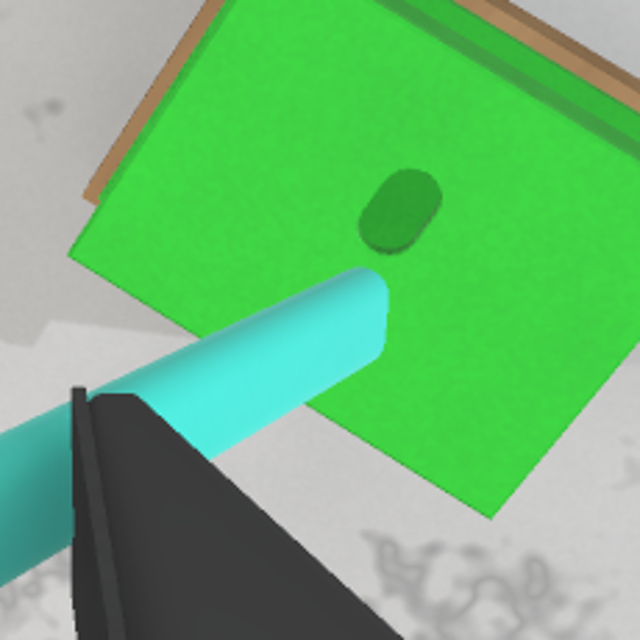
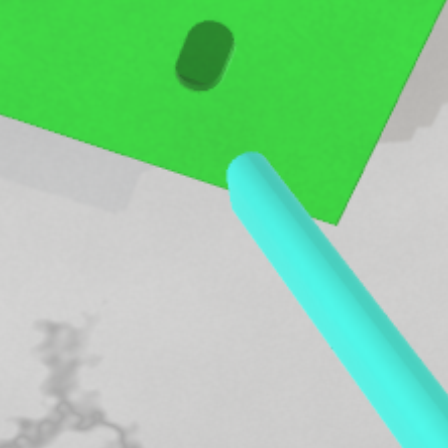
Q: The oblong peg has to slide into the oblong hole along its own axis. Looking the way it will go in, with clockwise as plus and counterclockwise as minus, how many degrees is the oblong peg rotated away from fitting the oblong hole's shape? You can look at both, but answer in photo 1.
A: -30°
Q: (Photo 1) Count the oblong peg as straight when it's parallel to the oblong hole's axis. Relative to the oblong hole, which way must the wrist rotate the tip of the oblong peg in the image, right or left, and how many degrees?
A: Left, 17 degrees
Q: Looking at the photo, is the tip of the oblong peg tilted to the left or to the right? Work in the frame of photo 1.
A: To the right.
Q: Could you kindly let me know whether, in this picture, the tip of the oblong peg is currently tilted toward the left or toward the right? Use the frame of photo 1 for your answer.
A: The tip is tilted toward the right.
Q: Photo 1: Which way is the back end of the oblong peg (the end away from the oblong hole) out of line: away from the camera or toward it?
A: Toward it
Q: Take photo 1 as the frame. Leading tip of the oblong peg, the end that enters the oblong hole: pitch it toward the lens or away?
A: Toward the lens
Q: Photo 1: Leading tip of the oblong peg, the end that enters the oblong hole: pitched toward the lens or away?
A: Away
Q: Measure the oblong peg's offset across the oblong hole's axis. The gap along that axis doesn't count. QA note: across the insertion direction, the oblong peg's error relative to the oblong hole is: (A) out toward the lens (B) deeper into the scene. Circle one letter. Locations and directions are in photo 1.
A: A
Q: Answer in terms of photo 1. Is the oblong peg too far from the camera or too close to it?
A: Too close to the camera, by 1.2 mm.
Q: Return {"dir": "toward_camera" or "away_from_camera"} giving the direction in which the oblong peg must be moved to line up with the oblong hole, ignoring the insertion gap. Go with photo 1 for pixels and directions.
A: {"dir": "away_from_camera"}
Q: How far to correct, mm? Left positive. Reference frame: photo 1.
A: -2.1 mm
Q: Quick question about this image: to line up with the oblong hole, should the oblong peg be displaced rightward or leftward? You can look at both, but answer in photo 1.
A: It should be displaced rightward.
